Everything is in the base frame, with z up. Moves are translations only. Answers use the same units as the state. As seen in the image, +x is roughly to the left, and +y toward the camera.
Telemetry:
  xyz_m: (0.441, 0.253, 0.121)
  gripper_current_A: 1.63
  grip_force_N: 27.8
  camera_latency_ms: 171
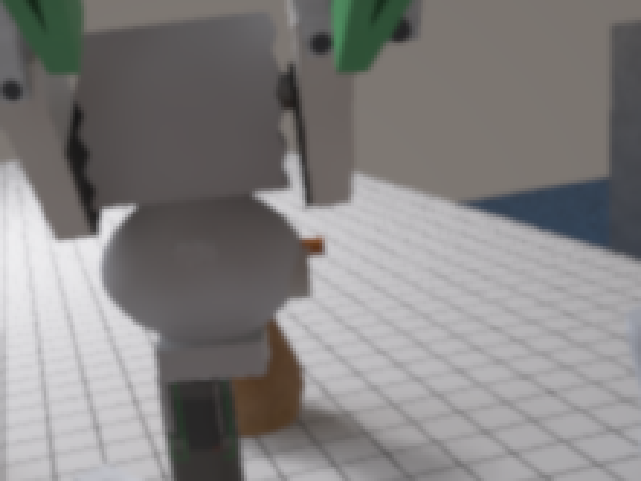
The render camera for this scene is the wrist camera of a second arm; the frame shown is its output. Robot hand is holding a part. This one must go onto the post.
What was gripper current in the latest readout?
1.63 A

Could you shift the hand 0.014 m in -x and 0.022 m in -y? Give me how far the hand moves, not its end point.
(-0.014, -0.022, 0.000)
